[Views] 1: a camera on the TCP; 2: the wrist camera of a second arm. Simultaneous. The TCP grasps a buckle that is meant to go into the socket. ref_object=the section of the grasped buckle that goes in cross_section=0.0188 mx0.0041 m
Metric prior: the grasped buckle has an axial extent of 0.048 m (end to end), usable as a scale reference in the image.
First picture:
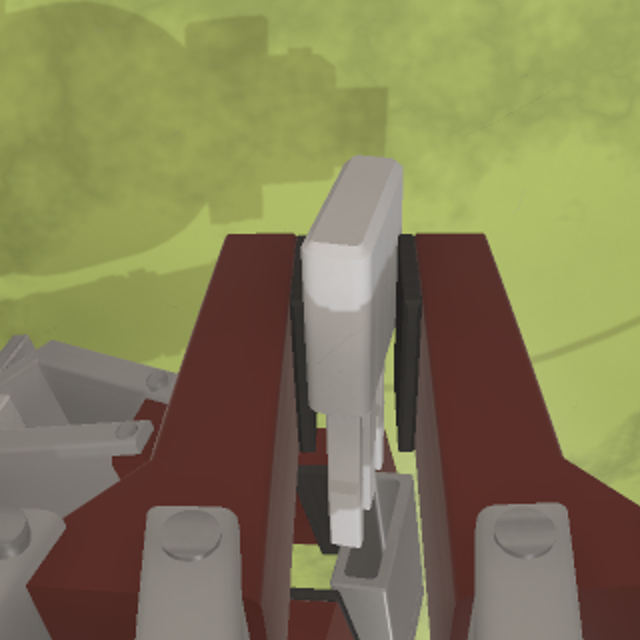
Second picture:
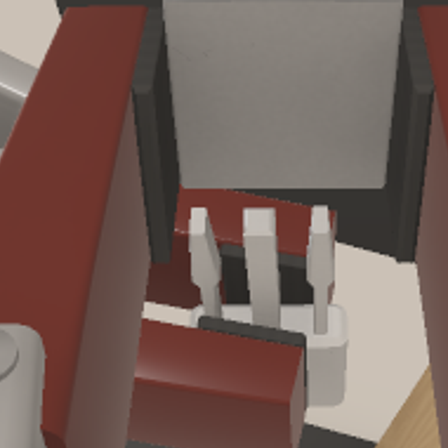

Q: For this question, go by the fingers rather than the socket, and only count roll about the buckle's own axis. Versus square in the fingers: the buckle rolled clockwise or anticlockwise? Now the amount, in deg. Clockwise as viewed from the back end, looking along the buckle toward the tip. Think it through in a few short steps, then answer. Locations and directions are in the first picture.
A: Across its tip, its midline runs from (344, 498) to (372, 502)
Square in the fingers, that would run from (343, 500) to (372, 500)
So it's rolled about 12° clockwise
Answer: 12 deg clockwise
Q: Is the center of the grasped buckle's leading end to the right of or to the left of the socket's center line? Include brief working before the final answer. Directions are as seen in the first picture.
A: Tip at (358, 500), socket at (373, 525)
Gap along the axis ≈ 9.1 mm
Pushed straight in, it lands at (364, 540)
Its miss has a component of 10.7 px to the left
Scale that way ≈ 6.68 px/mm
Offset = 10.7 / 6.68 = 1.6 mm
Answer: Left
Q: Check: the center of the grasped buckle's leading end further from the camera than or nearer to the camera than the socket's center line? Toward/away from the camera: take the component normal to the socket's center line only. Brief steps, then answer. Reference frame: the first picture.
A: The first picture: tip at (358, 500), socket at (373, 525)
The second picture: tip at (259, 220), socket at (282, 164)
Let g be the gap along the axis, d the offset away from the first picture's camera, and s the offset to the right in the first picture
s ≈ -1.6 mm
In the first picture it looks 3.9 mm out along the axis: 0.65 g + 0.76 d + 0.01 s = 3.9
In the second picture it looks -2.9 mm across the axis (right is positive): 0.95 d + 0.32 s = -2.9
Solving: g = 9.0 mm, d = -2.5 mm
Answer: Nearer
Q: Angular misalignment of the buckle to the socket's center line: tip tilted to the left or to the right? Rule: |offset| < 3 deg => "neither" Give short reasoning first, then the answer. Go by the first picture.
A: Tip at (358, 500)
30 mm back along its center line: (357, 328)
If it were straight, that would be at (330, 331)
The difference has a component of 26.5 px to the right
At about 8.47 px/mm, that's 26.5 / 8.47 = 3.1 mm
Its back end leans asin(3.1 / 30) = 6° that way, so its tip points to the left
Answer: Left
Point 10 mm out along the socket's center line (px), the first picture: (366, 481)
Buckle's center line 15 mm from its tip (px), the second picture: (264, 284)
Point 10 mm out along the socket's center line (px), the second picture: (282, 220)
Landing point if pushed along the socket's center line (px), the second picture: (257, 168)
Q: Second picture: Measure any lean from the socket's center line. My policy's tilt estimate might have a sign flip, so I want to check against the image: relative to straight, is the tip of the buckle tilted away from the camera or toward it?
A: The tip is tilted toward the camera.
